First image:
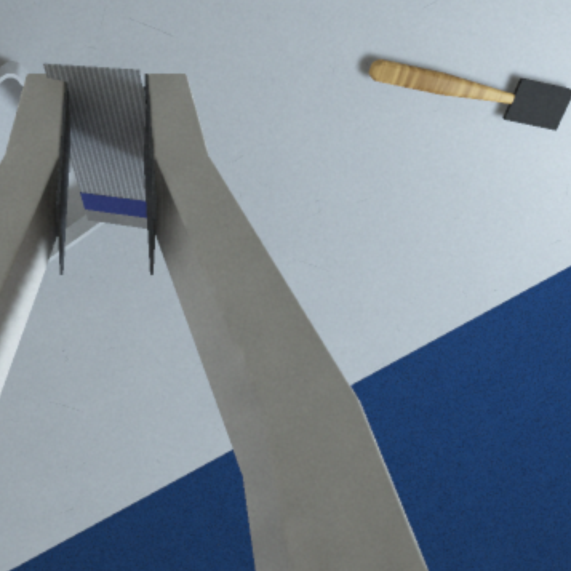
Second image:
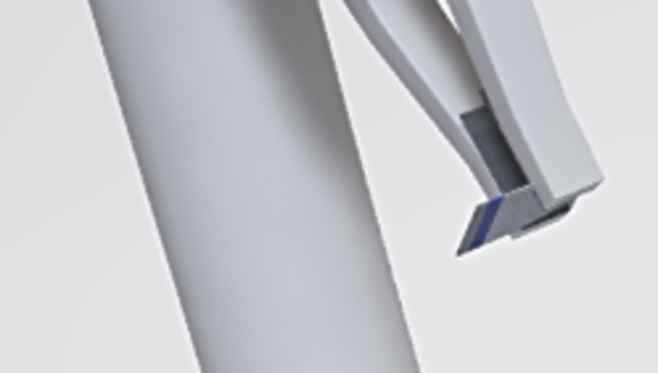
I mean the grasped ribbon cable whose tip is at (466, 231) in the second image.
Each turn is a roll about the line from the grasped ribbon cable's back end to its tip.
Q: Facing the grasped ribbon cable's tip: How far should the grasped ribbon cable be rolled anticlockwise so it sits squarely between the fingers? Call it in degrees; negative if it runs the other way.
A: -19.0

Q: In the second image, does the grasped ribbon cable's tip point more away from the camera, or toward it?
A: toward
